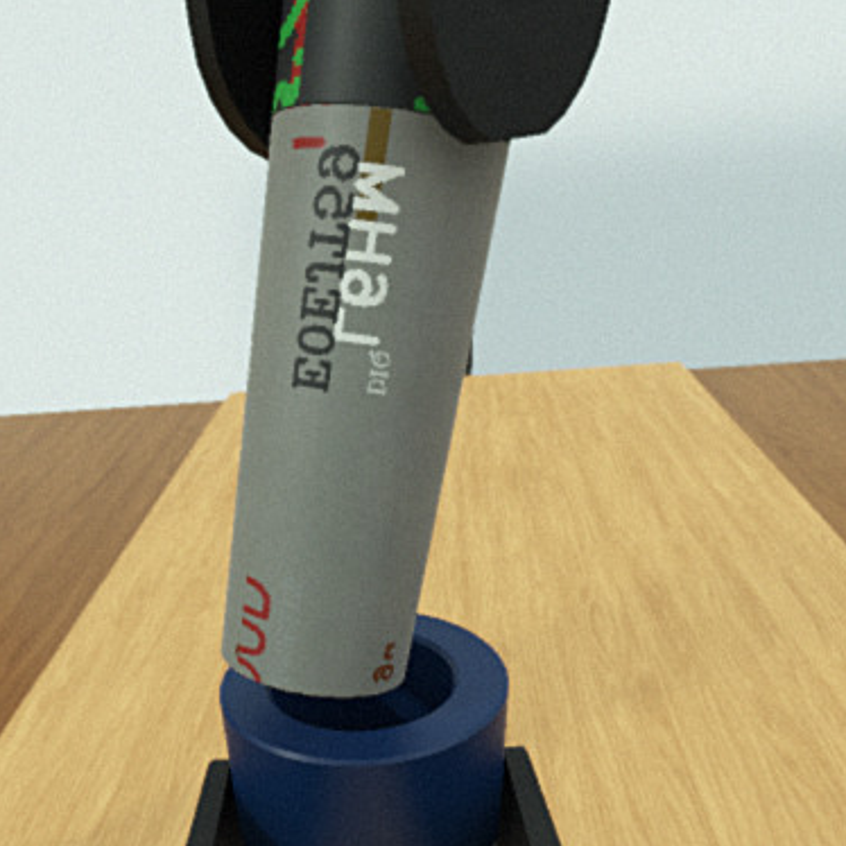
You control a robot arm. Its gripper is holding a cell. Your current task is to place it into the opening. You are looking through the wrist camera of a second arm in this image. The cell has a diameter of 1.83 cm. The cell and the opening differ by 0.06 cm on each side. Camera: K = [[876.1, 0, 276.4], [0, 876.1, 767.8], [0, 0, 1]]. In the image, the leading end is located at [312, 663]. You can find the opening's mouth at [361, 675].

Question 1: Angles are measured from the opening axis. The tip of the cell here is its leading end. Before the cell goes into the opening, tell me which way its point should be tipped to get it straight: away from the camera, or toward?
Away

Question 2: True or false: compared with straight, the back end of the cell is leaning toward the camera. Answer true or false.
false

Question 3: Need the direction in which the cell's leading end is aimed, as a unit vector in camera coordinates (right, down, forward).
[-0.12, 0.89, 0.45]

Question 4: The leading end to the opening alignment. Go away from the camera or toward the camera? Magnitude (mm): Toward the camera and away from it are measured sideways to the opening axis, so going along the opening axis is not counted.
5 mm away

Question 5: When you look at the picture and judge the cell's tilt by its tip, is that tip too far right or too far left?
The tip is too far left.

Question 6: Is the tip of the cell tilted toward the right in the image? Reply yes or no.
no

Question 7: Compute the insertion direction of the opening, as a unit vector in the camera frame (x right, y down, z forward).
[0.10, 0.79, 0.60]

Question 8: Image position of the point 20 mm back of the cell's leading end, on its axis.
[343, 452]

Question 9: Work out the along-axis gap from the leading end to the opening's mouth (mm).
5

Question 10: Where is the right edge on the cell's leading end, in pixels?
[403, 675]

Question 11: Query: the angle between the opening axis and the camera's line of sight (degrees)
58

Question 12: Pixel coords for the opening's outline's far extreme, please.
[356, 631]

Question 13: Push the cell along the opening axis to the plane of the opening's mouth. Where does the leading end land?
[315, 703]
